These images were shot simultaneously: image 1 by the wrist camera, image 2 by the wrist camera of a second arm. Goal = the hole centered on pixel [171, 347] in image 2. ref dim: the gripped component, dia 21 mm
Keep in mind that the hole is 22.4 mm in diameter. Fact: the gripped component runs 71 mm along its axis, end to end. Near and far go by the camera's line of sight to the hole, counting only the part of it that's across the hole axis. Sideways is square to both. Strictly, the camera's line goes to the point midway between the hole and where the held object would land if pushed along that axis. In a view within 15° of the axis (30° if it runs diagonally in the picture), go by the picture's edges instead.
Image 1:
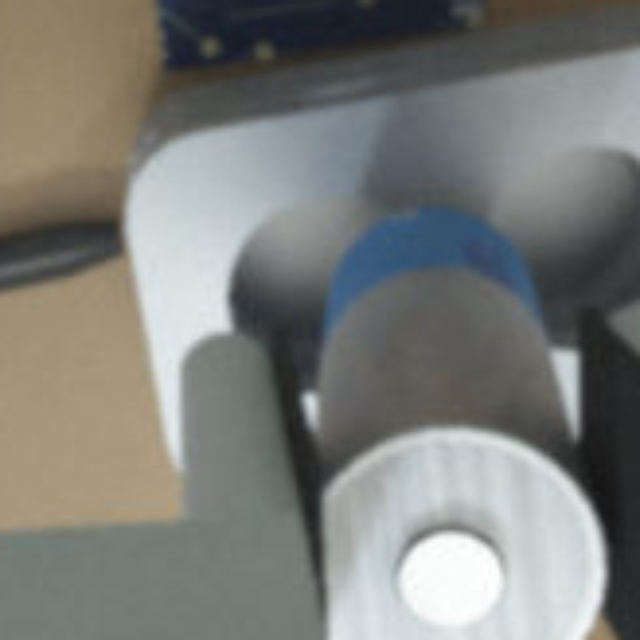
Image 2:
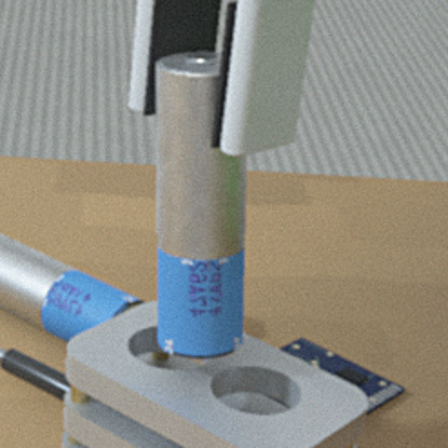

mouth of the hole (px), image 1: [330, 297]
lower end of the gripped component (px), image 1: [430, 305]
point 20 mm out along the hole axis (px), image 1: [348, 347]
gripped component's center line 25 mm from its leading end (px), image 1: [435, 377]
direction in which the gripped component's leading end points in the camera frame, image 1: [0.15, -0.34, 0.93]
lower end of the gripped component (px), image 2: [200, 341]
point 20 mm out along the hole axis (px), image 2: [178, 277]
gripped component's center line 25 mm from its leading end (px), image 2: [201, 247]
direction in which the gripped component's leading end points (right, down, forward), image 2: [0.00, 0.91, 0.42]
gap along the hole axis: 6.4 mm
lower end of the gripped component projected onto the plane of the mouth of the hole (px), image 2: [198, 363]
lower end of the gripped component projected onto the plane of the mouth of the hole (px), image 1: [422, 290]

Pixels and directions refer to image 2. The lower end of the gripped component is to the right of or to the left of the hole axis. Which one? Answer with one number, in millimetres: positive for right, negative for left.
7.2

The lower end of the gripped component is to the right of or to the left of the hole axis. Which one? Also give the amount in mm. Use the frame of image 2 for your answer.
7.2 mm right

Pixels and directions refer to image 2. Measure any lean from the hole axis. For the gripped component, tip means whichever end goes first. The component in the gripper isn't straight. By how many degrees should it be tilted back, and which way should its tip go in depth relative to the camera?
4°, tip away from the camera

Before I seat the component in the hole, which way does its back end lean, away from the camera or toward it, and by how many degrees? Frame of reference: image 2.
Away from the camera, by 4 degrees.

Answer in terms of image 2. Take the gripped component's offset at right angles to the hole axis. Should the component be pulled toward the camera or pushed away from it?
pushed

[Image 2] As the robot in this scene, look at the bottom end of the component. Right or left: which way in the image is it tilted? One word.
right

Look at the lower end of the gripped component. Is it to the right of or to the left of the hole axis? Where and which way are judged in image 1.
right

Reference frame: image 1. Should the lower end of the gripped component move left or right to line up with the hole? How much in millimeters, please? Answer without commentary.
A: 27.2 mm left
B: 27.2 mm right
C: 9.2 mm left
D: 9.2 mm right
C
